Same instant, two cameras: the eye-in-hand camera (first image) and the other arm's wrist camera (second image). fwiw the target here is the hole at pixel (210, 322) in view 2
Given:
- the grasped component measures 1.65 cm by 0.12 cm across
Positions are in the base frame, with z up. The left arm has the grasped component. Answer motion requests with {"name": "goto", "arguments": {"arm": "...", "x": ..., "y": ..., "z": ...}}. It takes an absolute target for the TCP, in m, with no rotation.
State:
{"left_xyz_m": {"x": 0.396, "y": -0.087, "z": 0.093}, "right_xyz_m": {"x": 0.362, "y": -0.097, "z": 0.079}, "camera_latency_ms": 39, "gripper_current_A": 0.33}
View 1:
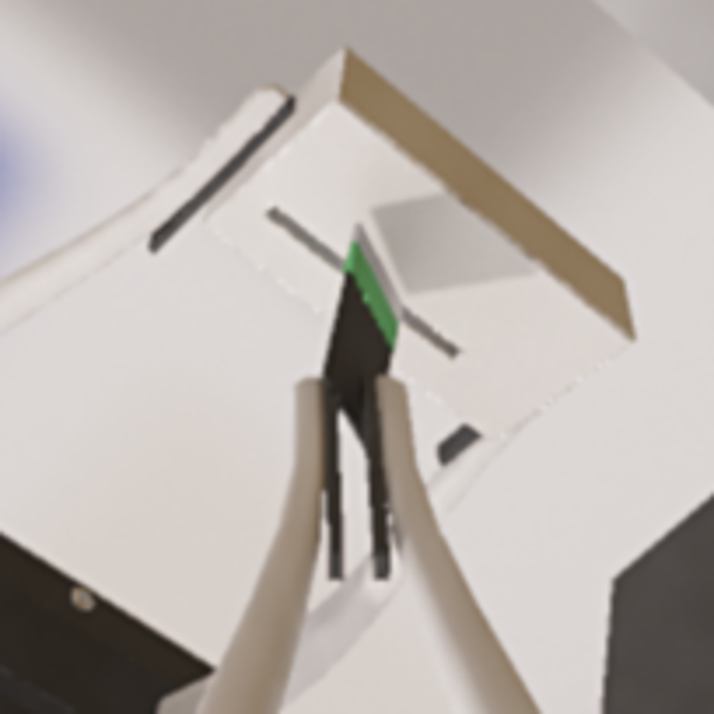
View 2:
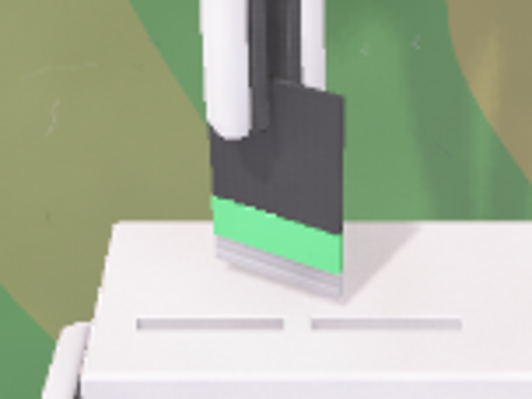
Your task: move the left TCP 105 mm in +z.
{"name": "goto", "arguments": {"arm": "left", "x": 0.396, "y": -0.087, "z": 0.198}}
